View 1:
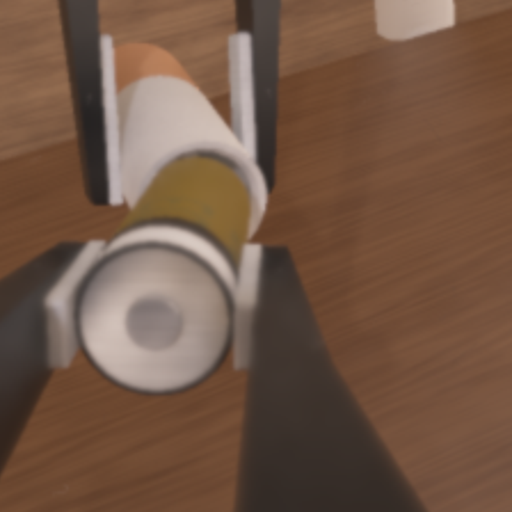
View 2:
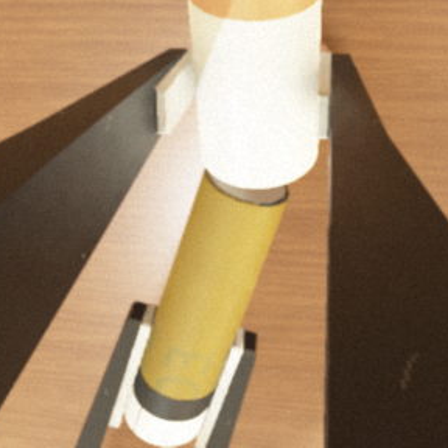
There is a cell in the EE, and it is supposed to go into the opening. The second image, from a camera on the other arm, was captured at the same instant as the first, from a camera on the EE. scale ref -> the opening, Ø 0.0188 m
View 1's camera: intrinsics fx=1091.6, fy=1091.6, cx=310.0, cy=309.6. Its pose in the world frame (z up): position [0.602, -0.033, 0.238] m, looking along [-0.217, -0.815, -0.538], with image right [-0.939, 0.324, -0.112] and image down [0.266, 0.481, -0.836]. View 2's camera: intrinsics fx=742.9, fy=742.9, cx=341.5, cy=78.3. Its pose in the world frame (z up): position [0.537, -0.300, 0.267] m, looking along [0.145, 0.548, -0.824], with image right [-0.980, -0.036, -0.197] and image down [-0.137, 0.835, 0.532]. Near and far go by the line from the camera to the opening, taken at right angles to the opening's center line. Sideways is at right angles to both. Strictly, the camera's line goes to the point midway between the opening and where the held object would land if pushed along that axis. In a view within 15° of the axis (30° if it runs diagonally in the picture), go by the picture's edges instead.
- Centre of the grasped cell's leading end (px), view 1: (197, 210)
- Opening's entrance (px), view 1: (202, 204)
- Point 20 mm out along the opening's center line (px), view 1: (232, 254)
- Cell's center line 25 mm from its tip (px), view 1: (184, 242)
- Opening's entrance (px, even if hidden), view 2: (260, 149)
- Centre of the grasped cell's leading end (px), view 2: (247, 179)
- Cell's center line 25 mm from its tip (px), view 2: (212, 276)
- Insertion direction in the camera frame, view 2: [0.04, -0.83, -0.55]
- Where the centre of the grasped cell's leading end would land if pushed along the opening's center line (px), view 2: (246, 155)
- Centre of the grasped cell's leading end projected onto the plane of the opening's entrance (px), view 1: (188, 195)
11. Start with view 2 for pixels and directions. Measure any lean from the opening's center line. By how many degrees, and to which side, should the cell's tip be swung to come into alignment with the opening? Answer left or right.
19 degrees, left
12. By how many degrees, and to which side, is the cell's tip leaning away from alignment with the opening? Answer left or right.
19 degrees, right
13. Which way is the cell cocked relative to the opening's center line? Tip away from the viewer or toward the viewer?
Away
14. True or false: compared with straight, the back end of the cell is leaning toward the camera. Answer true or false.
true
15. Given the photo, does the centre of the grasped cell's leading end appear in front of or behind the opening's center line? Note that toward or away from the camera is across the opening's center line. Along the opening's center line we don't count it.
In front
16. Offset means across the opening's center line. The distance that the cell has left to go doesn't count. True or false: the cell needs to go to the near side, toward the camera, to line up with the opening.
False
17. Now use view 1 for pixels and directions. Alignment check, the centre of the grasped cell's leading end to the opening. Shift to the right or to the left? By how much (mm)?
1.3 mm right
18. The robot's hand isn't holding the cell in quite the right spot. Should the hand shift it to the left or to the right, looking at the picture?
It should shift it to the right.
